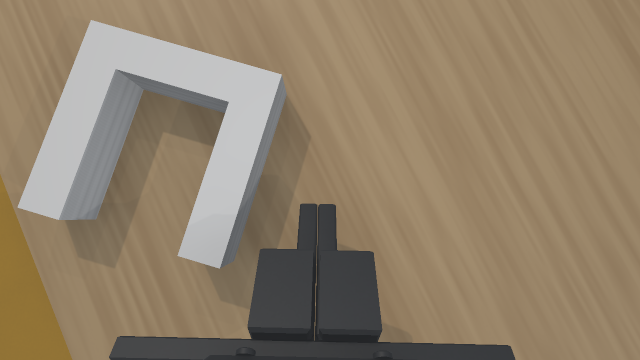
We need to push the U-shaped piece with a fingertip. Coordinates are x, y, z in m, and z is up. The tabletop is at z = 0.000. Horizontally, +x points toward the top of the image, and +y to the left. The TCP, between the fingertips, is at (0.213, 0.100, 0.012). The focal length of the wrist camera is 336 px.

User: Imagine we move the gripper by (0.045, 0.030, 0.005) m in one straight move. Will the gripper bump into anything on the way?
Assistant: Yes

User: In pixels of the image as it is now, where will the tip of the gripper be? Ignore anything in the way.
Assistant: (241, 102)

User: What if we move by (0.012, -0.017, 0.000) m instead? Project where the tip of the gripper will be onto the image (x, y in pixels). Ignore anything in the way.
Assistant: (360, 186)

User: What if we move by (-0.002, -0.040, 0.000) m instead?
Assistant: (420, 222)
